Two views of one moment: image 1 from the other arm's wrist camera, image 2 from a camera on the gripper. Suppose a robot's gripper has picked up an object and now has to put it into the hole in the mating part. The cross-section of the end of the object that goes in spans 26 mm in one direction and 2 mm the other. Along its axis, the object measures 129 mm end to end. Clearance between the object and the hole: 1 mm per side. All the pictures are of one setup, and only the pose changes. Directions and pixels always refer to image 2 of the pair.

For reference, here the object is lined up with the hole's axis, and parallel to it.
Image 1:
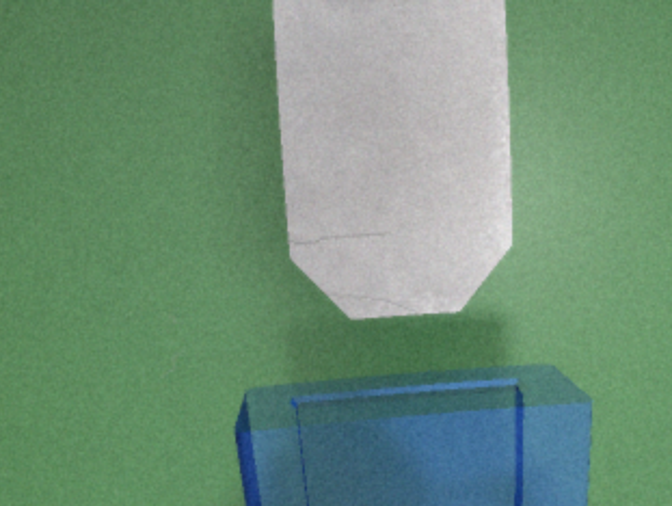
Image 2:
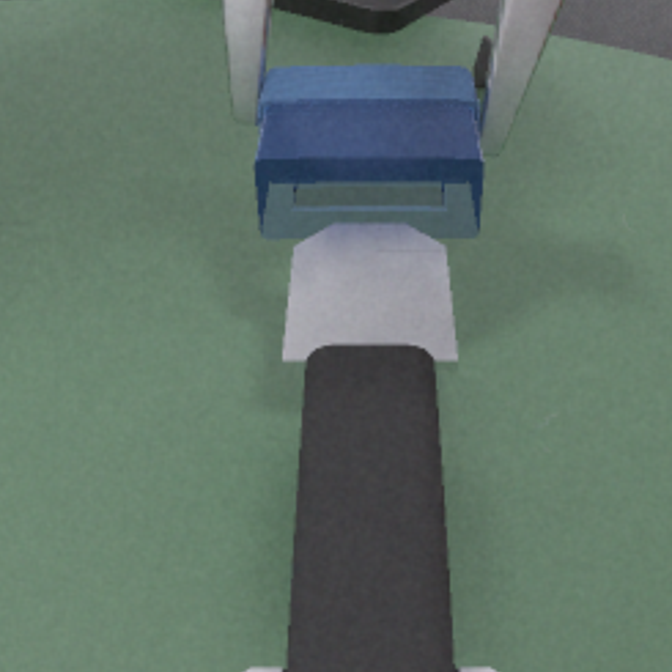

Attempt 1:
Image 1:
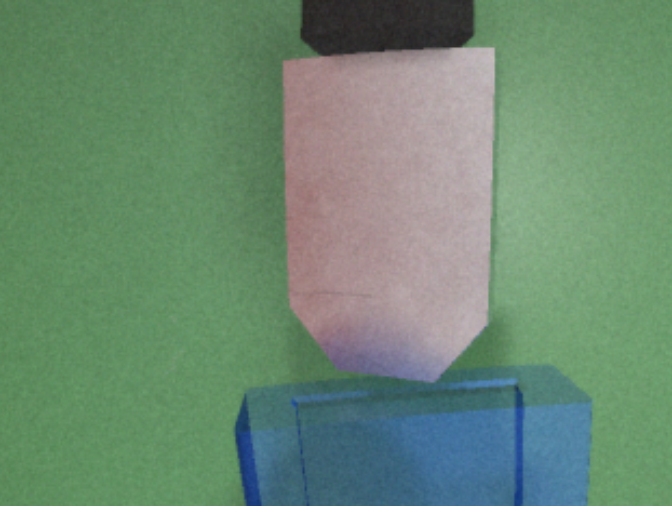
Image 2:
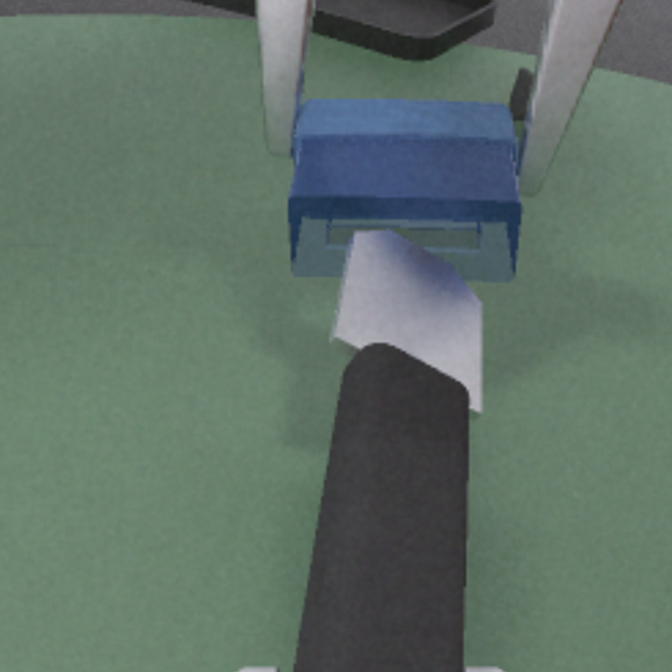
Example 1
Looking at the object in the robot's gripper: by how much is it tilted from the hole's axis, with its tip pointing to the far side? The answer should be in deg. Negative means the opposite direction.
1.7
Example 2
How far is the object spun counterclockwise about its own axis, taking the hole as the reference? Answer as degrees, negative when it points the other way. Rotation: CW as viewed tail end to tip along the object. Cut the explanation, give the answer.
-30.7
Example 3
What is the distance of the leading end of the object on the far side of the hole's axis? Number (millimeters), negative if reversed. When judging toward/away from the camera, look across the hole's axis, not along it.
1
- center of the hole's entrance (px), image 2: [404, 239]
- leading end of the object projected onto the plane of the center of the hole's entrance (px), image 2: [418, 241]
